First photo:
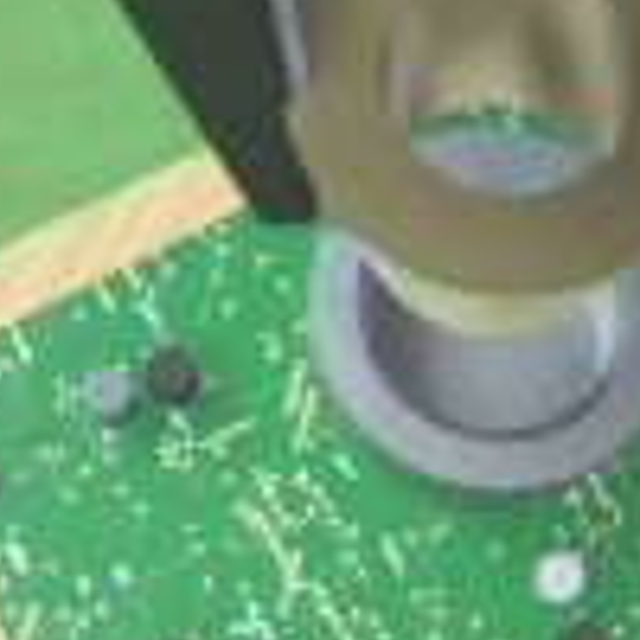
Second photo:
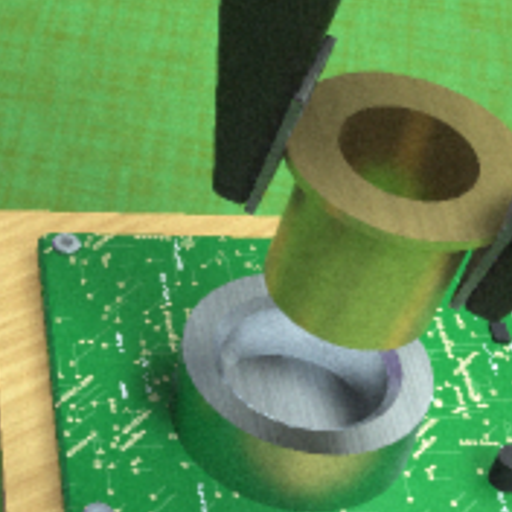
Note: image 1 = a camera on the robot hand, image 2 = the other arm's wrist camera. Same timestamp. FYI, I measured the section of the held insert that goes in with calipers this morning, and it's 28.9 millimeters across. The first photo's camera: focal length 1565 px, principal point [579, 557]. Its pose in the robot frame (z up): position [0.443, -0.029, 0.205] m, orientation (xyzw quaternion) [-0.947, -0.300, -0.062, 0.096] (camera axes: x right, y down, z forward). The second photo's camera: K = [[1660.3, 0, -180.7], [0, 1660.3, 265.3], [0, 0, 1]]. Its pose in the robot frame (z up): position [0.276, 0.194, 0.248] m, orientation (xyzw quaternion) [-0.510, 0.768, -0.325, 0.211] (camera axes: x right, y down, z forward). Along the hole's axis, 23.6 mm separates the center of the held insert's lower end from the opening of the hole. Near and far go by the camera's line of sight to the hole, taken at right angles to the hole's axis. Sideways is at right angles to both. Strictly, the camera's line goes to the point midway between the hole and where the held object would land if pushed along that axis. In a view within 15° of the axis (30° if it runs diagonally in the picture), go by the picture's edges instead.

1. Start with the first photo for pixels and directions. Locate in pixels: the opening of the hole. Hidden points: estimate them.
[498, 305]

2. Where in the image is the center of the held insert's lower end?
[493, 203]

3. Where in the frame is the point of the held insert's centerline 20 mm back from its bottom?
[503, 123]

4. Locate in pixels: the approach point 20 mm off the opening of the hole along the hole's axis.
[521, 249]

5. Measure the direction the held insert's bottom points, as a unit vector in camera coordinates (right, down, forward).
[-0.10, 0.14, 0.98]

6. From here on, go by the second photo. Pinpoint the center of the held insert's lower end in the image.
[348, 286]

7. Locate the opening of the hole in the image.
[306, 359]

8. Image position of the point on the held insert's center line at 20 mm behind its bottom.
[386, 202]

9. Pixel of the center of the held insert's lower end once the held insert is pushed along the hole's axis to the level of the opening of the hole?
[318, 379]

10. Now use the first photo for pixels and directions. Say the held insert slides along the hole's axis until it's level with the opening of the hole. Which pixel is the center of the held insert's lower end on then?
[470, 275]

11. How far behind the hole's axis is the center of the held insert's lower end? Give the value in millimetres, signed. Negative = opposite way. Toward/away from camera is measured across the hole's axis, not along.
2.2

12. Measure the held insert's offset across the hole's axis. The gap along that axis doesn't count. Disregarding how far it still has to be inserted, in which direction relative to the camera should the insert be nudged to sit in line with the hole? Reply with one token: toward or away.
toward

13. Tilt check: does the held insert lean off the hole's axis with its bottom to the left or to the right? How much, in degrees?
4° right

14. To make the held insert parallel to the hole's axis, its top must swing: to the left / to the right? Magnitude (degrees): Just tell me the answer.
4° right

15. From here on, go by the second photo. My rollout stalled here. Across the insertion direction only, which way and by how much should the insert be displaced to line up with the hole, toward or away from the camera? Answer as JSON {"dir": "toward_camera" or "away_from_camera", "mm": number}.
{"dir": "away_from_camera", "mm": 4.0}

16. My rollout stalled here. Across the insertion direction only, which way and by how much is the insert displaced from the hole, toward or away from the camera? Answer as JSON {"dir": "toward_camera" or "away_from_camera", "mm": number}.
{"dir": "toward_camera", "mm": 4.0}

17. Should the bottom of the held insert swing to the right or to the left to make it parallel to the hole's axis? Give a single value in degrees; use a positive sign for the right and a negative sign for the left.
4
